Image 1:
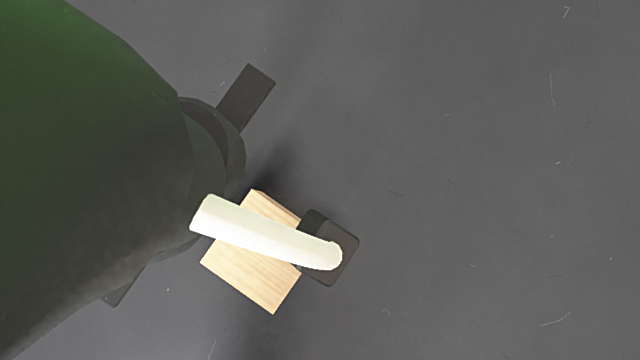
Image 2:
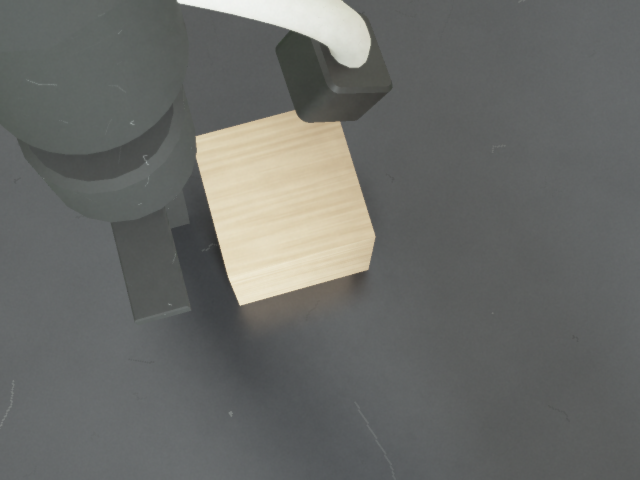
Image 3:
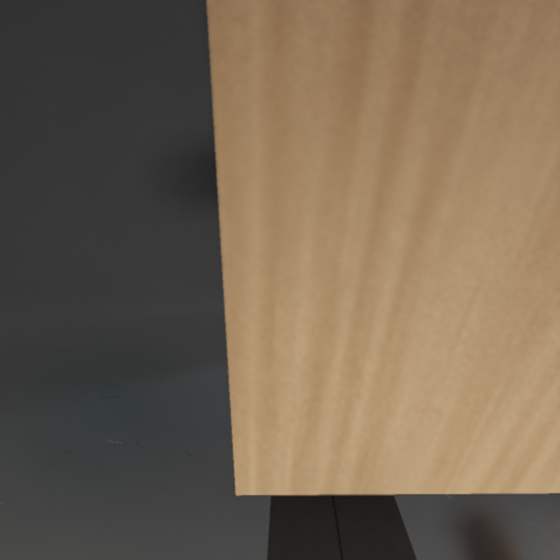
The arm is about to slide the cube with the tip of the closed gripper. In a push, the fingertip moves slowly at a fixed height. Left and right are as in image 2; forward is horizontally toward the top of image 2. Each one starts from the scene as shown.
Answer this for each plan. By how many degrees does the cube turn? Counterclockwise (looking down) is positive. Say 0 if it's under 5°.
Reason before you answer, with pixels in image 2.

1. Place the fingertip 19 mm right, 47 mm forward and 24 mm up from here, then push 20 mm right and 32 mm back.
Center of mass: (284, 207)
Path: (211, 85) to (259, 162)
The line of the push goes through the center of mass.
That leaves almost no lever to turn it.
Answer: 0

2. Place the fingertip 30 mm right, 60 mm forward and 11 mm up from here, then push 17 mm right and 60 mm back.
Center of mass: (284, 207)
Path: (242, 67) to (282, 207)
Looking along the push, its line passes 1 mm right of the center of mass.
That leaves almost no lever to turn it.
Answer: 0

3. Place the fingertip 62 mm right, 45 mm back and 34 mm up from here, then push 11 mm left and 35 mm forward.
Center of mass: (284, 207)
Path: (320, 307) to (291, 215)
Looking along the push, its line passes 1 mm right of the center of mass.
That leaves almost no lever to turn it.
Answer: 0

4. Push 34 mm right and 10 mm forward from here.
Center of mass: (284, 207)
Path: (168, 214) to (251, 192)
Looking along the push, its line passes 14 mm left of the center of mass.
Pushing on the left turns it clockwise.
Answer: -11

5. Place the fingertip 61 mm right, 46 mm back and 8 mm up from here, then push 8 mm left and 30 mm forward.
Center of mass: (284, 207)
Path: (317, 323) to (296, 249)
The line of the push goes through the center of mass.
That leaves almost no lever to turn it.
Answer: 0

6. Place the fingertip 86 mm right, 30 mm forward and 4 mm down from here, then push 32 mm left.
Center of mass: (284, 207)
Path: (377, 148) to (301, 149)
Looking along the push, its line passes 31 mm right of the center of mass.
Pushing on the right turns it counterclockwise.
Answer: 27

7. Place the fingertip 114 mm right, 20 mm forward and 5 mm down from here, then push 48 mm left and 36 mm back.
Center of mass: (284, 207)
Path: (443, 171) to (329, 255)
Looking along the push, its line passes 22 mm left of the center of mass.
Pushing on the left turns it clockwise.
Answer: -20

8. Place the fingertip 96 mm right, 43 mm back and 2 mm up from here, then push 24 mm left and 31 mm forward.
Center of mass: (284, 207)
Path: (404, 317) to (342, 242)
Looking along the push, its line passes 12 mm right of the center of mass.
Pushing on the right turns it counterclockwise.
Answer: 7
